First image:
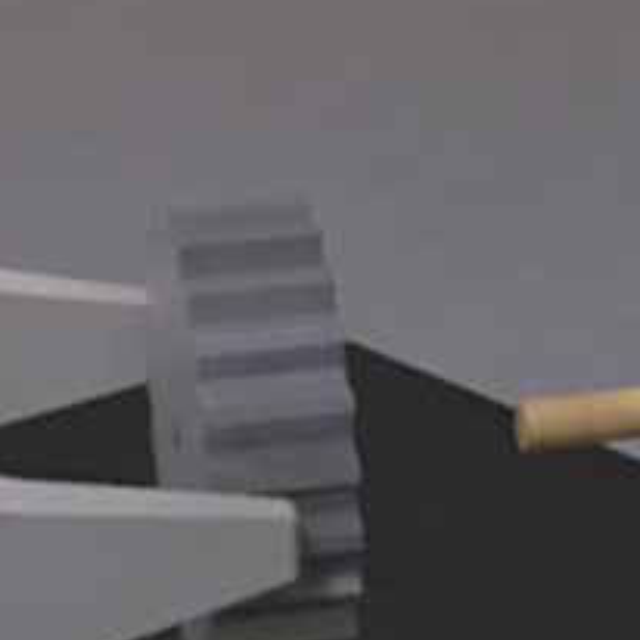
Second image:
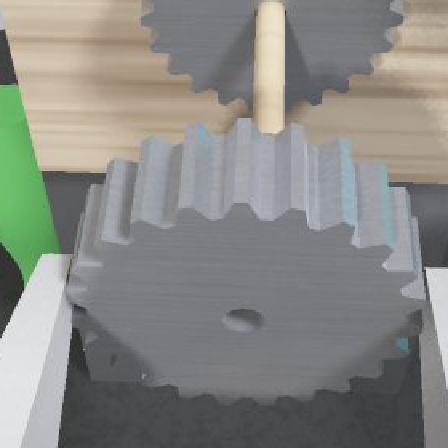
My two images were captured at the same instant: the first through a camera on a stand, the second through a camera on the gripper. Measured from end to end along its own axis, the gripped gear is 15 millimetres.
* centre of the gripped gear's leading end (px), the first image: (315, 429)
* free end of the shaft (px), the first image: (521, 426)
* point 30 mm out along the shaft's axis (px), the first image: (247, 456)
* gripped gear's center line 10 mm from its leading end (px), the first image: (223, 439)
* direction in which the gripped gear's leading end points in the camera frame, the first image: [0.96, -0.07, 0.26]
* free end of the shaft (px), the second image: (267, 144)
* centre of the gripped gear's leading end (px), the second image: (247, 240)
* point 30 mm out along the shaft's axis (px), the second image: (264, 286)
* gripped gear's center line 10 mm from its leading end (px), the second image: (245, 293)
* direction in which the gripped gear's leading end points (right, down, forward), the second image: [0.06, -0.80, 0.60]
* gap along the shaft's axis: 22.1 mm
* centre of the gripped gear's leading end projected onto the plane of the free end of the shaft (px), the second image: (250, 139)
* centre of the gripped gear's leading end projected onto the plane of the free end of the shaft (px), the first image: (514, 407)
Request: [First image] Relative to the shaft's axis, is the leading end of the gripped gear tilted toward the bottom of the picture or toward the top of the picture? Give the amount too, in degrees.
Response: 0.0 degrees
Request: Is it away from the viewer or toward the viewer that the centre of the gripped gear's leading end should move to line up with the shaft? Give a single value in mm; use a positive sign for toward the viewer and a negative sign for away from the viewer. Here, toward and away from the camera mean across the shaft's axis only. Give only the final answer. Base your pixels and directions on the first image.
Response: 2.3
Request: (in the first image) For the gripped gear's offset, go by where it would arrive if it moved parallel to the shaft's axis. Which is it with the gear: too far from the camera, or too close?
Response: Too far from the camera, 2.3 mm.
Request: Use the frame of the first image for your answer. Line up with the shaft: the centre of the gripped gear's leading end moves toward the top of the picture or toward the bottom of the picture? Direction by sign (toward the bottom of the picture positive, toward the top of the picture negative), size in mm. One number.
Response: 2.1
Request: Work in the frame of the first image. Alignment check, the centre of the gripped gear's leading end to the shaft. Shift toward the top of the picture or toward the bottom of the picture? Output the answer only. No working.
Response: down
